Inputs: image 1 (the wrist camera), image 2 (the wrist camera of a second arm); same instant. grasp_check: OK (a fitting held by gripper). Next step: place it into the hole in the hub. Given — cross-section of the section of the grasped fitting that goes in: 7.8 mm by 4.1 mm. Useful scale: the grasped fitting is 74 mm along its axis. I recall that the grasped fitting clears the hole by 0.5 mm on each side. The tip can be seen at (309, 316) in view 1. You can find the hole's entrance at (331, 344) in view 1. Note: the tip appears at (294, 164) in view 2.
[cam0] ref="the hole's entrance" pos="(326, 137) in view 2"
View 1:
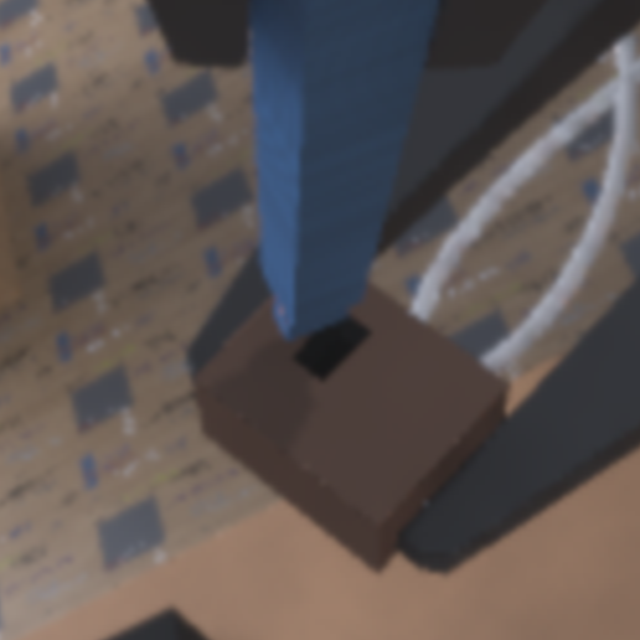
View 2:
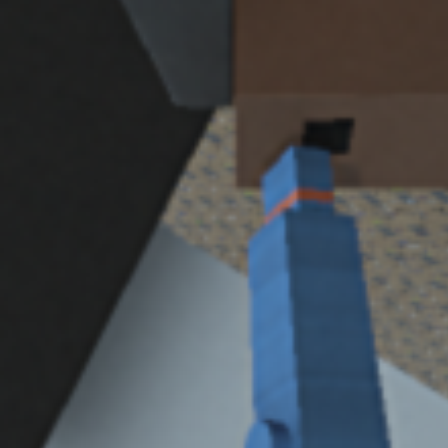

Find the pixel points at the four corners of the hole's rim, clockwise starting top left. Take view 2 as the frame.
(303, 119), (354, 118), (348, 155), (300, 155)
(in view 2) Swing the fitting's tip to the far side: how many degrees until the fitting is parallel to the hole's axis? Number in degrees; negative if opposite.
-1.7
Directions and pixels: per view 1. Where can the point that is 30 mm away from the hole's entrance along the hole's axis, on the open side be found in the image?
(326, 214)
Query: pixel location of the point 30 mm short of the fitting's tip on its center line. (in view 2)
(320, 439)
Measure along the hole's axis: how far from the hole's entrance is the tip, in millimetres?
3.0 mm
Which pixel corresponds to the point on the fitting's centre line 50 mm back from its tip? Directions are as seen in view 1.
(332, 75)
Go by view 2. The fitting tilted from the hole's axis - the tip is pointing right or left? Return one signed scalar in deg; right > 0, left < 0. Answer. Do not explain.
-4.0
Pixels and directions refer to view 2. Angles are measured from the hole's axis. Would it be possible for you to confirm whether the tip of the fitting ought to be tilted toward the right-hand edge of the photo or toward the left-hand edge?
It ought to be tilted toward the right-hand edge.
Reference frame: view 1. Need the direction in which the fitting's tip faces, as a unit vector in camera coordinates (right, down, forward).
[0.02, 0.41, 0.91]
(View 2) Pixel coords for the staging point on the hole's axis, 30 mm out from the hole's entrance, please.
(332, 413)
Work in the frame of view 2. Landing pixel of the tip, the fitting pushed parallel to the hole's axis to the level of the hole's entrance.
(294, 137)
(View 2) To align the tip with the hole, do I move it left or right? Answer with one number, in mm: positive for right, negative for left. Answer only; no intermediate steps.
3.4
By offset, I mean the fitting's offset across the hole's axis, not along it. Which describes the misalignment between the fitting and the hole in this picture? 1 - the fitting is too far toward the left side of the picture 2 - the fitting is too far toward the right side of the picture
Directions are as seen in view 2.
1
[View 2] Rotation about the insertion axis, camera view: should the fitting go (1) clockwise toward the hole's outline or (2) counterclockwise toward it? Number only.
2
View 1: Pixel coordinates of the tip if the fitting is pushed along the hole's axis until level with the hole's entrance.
(310, 328)
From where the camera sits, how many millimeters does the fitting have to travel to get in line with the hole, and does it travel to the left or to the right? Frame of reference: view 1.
2.5 mm, to the right
